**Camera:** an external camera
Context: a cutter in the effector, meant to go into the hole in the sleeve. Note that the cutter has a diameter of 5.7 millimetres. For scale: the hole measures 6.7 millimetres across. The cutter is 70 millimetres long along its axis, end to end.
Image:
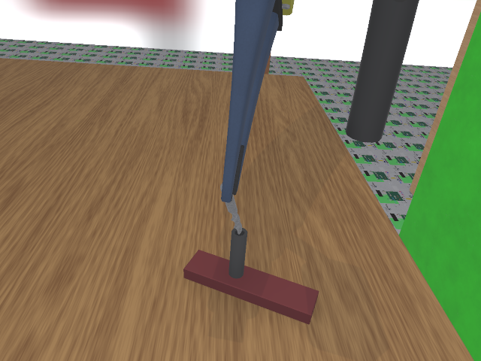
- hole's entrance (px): (239, 232)
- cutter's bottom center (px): (239, 230)
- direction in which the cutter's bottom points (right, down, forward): [0.10, 0.45, 0.89]
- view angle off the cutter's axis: 20.4°

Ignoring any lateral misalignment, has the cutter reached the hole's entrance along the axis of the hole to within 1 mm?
no
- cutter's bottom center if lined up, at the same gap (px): (240, 226)
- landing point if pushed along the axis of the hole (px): (238, 236)

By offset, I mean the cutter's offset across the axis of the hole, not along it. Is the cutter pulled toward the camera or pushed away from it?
pulled

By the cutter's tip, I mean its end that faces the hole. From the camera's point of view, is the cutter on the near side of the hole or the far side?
The near side.

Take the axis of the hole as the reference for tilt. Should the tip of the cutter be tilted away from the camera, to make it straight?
No

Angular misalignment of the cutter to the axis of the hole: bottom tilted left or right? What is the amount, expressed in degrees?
7.5° right

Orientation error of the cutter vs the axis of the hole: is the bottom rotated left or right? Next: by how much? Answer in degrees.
7.5° right
